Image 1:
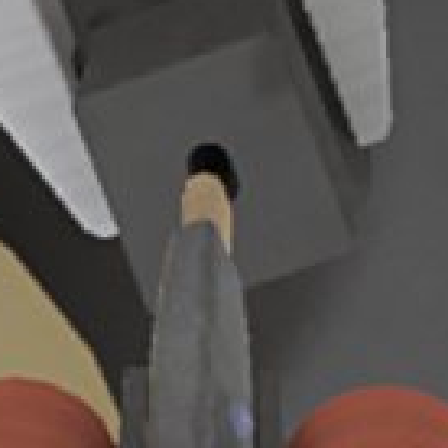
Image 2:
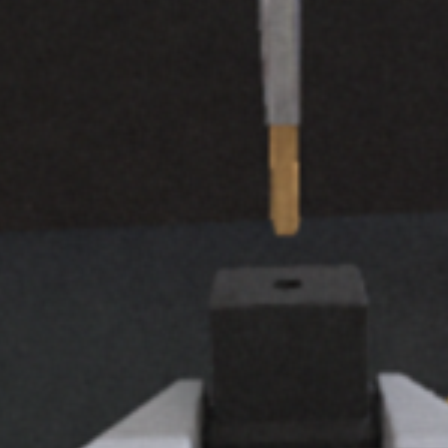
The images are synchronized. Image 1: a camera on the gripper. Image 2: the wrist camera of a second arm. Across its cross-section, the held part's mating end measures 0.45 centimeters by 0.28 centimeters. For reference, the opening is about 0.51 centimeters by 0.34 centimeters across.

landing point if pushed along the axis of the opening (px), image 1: [212, 172]
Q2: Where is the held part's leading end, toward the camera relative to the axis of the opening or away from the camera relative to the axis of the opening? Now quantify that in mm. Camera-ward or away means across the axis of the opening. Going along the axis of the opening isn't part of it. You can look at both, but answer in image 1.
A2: toward, 0.2 mm
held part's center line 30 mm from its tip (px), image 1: [201, 395]
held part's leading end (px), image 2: [286, 233]
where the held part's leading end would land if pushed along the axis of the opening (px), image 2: [287, 284]
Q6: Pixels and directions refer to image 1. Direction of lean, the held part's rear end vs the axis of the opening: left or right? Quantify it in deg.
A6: right, 3 deg
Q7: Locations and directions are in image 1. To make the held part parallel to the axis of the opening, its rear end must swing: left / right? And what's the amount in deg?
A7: left, 3 deg
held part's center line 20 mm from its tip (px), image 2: [280, 46]
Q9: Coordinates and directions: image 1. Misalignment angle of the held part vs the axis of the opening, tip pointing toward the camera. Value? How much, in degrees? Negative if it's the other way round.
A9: 5
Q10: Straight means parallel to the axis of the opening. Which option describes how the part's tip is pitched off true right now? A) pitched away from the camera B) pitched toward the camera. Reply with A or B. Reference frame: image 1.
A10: B
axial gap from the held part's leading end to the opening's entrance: 5.7 mm
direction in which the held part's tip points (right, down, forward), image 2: [0.03, 0.98, 0.18]
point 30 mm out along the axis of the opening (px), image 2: [279, 5]
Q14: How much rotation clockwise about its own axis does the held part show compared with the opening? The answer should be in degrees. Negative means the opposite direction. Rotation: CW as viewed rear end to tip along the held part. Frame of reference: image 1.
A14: 0
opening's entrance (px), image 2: [287, 284]
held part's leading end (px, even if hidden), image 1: [208, 195]
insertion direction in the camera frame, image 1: [0.03, -0.09, 1.00]
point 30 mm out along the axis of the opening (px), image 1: [189, 317]
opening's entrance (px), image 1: [213, 174]
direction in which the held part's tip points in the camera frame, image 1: [-0.01, -0.19, 0.98]
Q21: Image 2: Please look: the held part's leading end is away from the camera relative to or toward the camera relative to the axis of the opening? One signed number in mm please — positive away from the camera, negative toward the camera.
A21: -0.2
